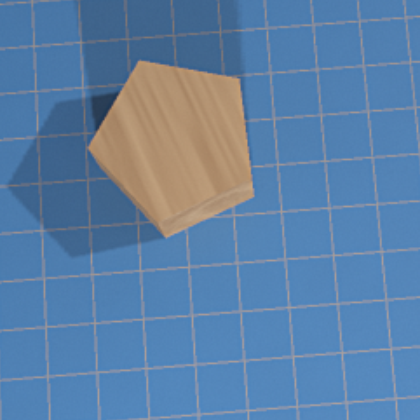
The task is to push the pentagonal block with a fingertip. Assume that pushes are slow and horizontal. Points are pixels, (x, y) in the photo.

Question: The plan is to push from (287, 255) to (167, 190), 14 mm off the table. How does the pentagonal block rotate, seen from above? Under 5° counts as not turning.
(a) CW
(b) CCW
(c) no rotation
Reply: a
